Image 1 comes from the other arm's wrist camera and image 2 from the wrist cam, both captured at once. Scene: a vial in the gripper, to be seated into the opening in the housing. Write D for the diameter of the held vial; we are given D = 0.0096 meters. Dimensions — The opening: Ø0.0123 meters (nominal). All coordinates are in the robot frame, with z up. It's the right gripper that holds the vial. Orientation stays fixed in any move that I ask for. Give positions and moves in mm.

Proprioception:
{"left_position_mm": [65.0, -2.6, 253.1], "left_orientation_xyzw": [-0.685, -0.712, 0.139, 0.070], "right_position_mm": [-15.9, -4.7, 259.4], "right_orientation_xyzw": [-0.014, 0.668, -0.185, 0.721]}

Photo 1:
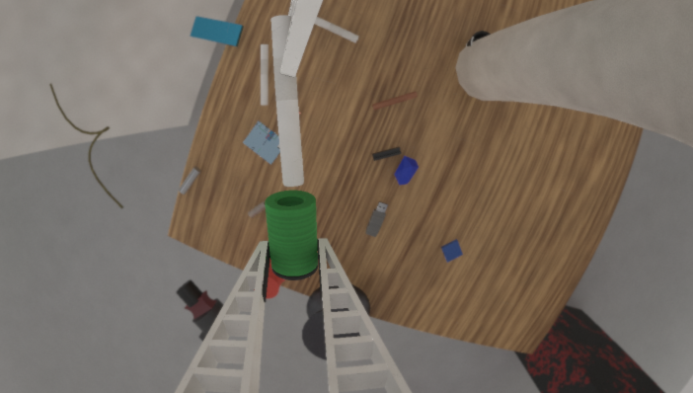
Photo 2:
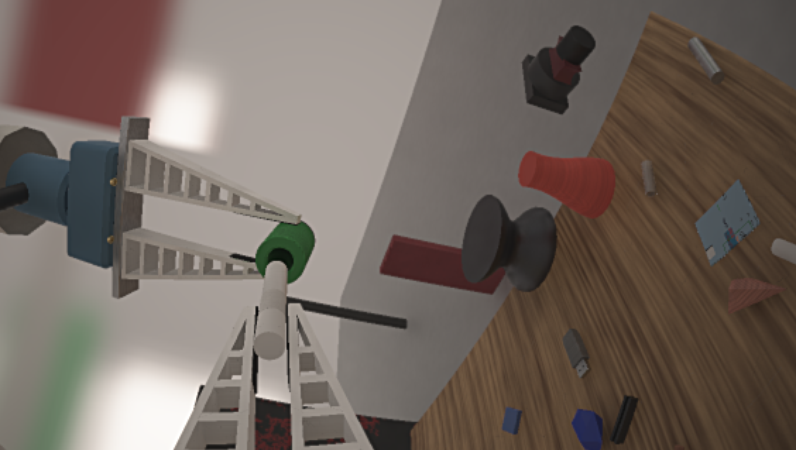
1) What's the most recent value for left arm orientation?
[-0.685, -0.712, 0.139, 0.070]
